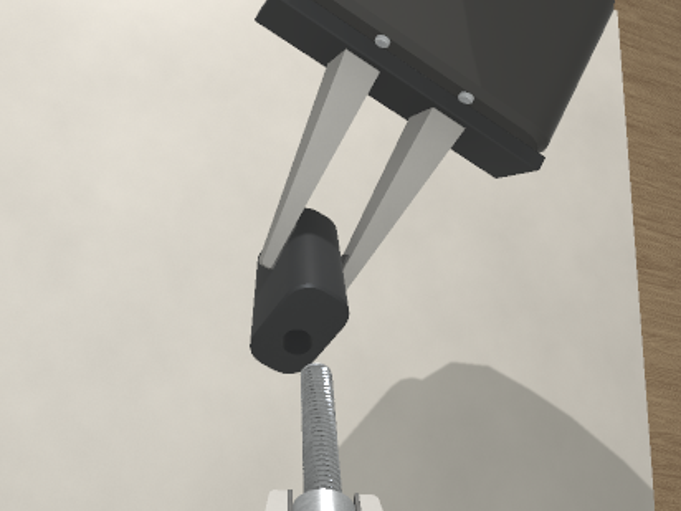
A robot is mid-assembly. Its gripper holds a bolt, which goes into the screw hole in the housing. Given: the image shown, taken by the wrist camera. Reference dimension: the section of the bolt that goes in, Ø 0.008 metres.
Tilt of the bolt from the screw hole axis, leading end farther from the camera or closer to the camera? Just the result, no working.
closer

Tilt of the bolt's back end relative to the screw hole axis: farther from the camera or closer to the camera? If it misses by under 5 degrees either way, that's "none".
none

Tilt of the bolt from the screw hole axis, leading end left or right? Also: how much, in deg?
0 degrees

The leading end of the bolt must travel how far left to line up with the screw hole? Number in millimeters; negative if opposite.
+5

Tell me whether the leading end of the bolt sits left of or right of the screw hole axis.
right

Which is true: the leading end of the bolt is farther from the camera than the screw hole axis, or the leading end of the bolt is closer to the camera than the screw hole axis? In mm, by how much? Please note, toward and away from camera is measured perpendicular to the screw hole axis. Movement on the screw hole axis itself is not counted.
closer, 10 mm

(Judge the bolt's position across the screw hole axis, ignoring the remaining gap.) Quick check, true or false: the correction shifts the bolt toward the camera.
False

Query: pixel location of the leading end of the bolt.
(316, 373)

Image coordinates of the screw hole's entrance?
(297, 342)

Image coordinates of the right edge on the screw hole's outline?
(312, 342)

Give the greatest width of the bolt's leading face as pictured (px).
31 px

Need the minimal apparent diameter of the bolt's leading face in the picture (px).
23 px

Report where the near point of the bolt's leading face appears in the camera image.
(315, 362)

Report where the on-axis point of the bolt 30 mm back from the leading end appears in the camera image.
(321, 471)

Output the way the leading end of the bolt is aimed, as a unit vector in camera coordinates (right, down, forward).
[0.08, -0.51, 0.86]

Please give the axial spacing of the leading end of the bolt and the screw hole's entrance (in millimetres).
27 mm

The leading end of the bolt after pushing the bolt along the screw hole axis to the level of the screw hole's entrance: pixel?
(312, 313)

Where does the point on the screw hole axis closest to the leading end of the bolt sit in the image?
(298, 405)
